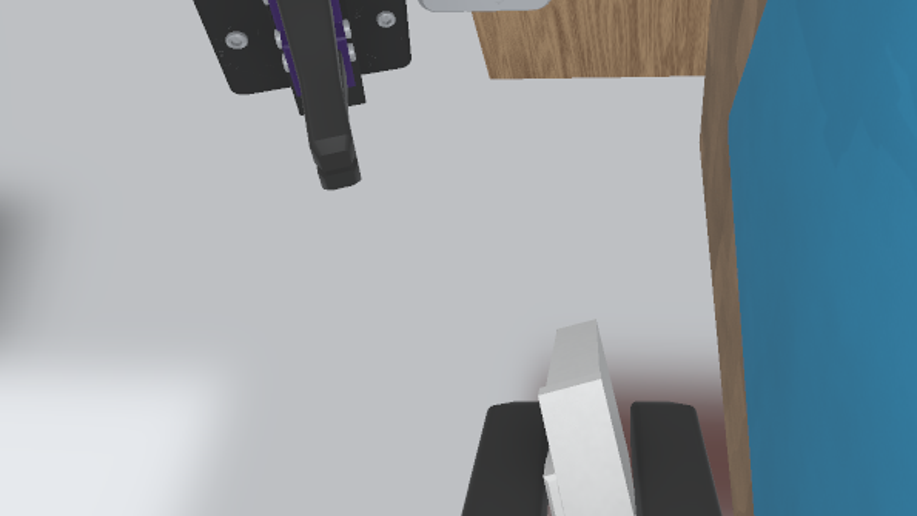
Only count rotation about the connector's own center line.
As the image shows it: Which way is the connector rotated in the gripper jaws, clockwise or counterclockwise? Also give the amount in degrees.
14 degrees counterclockwise
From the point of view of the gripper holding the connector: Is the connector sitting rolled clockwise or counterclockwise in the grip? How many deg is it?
14 degrees counterclockwise
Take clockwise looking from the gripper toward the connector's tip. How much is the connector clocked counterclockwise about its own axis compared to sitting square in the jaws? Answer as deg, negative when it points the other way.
14
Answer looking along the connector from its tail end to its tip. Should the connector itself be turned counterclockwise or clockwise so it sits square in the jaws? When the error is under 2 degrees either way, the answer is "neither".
Clockwise
